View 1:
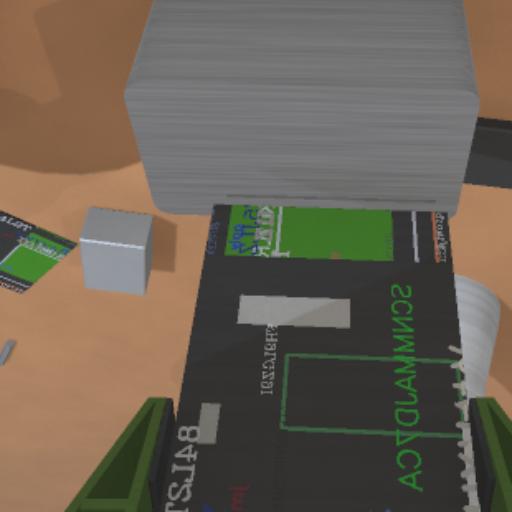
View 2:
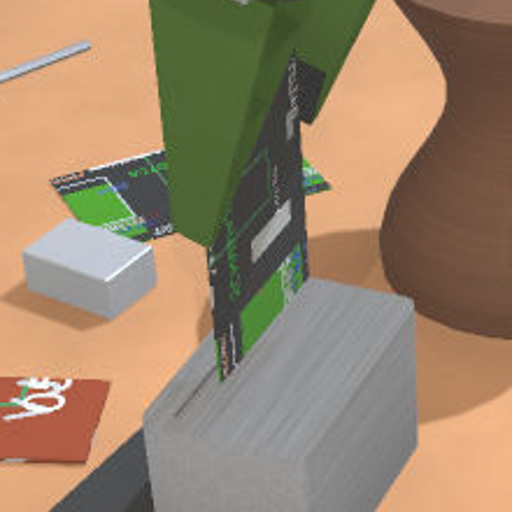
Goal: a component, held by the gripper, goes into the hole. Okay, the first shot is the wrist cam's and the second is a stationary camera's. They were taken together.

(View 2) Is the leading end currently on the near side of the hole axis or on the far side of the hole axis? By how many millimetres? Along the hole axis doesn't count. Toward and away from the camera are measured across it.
Near side, 7.4 mm

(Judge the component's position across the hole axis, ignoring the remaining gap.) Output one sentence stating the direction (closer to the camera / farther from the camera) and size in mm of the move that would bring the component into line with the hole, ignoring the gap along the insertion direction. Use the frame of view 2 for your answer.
Move it 7.4 mm farther from the camera.

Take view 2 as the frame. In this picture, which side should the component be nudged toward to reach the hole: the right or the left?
It should be nudged toward the left.

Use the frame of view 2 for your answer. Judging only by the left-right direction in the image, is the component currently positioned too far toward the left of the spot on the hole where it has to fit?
No

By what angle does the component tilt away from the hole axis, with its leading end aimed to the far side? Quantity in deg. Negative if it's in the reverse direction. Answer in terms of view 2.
0
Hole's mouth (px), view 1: (330, 198)
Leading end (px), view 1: (329, 208)
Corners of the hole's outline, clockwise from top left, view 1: (230, 194), (431, 200), (430, 202), (231, 197)
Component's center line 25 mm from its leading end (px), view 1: (326, 306)
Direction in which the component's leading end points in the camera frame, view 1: [0.04, -0.71, 0.70]
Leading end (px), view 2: (265, 328)
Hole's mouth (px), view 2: (219, 361)
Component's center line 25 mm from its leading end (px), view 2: (259, 248)
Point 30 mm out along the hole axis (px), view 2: (210, 268)
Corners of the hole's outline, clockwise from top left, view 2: (258, 310), (262, 311), (179, 415), (175, 414)
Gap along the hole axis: 14.4 mm
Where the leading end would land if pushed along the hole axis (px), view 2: (269, 372)
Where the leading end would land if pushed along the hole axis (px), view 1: (331, 161)
